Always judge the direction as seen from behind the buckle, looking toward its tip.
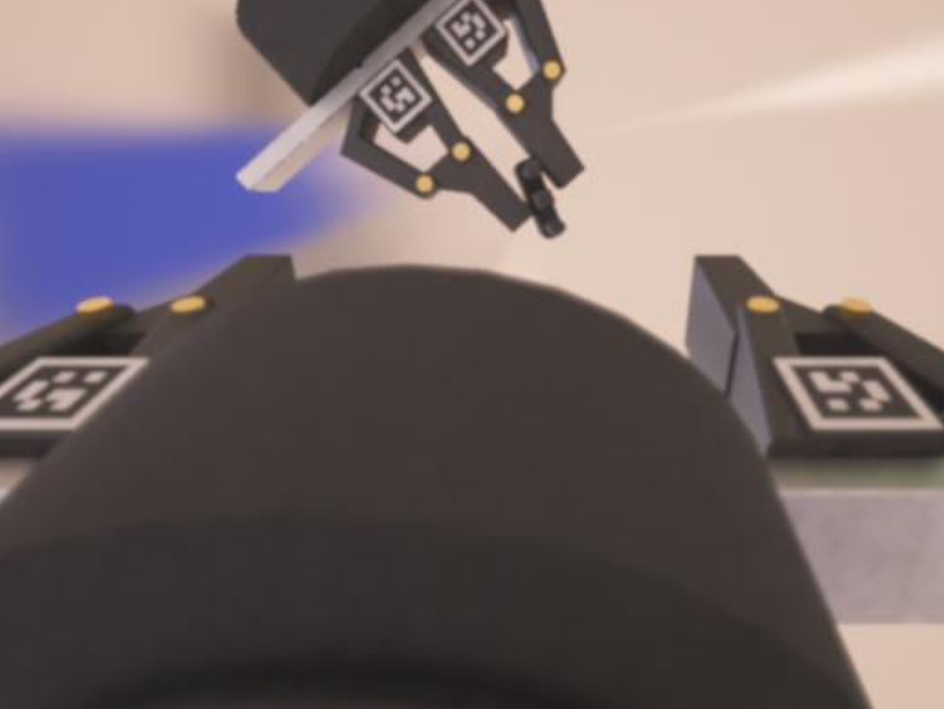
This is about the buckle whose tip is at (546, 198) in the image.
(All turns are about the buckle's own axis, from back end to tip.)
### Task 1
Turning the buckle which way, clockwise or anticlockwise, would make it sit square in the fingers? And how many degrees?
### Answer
18° clockwise
